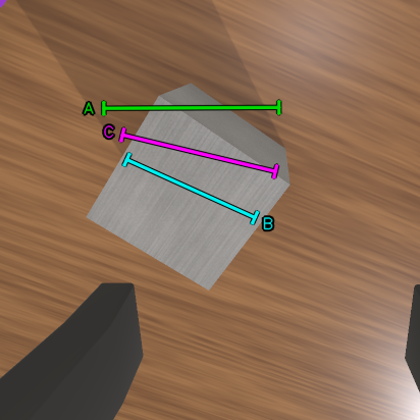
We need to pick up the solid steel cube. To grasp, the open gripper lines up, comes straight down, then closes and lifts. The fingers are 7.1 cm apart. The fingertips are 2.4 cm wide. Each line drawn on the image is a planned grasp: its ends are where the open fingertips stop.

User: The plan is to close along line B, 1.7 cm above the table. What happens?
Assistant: It swings in the fingers, since they grip too far from its center of mass.
